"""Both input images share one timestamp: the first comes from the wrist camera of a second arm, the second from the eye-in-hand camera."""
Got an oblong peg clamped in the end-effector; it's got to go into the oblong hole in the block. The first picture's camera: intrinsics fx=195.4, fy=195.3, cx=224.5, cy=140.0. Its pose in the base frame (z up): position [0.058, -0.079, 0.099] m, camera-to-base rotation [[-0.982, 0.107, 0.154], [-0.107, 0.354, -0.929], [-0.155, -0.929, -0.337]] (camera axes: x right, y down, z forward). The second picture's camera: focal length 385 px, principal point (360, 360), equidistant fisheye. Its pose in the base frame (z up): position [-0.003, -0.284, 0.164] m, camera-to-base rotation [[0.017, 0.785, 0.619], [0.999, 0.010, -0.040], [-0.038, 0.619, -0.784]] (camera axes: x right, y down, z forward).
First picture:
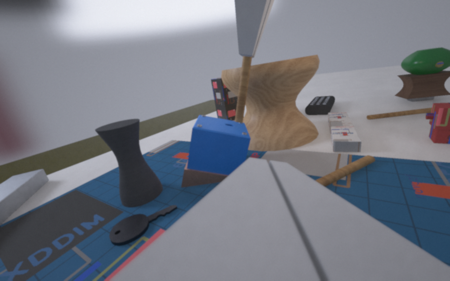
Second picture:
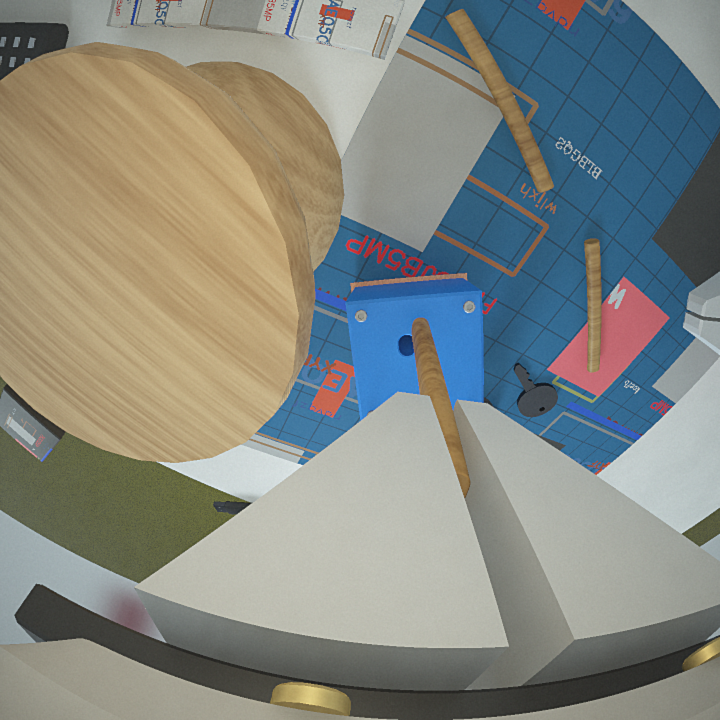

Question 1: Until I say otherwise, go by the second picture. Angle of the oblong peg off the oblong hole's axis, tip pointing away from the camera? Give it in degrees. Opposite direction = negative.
-4
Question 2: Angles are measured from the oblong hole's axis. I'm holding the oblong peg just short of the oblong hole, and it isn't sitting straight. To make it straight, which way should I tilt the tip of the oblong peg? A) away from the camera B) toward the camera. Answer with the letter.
A
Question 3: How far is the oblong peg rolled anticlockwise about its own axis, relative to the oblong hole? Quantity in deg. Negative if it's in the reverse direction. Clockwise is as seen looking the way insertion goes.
-14
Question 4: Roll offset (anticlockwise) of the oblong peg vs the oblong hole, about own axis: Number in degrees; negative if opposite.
-14
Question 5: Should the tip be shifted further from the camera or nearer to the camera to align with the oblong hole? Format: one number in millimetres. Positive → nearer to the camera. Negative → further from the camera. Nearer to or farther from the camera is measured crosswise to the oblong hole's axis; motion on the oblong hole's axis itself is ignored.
-8
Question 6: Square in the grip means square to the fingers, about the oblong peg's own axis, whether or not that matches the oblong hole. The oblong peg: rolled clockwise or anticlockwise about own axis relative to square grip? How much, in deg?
0°
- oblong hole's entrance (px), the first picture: (229, 124)
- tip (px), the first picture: (238, 121)
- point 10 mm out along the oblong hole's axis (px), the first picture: (231, 115)
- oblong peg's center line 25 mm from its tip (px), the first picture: (242, 96)
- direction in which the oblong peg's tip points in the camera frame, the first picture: [-0.11, 0.94, 0.33]
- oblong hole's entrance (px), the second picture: (407, 345)
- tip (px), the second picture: (420, 327)
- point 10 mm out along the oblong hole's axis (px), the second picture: (408, 354)
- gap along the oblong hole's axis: 6 mm
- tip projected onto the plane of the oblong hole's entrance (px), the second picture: (418, 323)
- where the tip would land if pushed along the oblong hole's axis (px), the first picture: (237, 127)
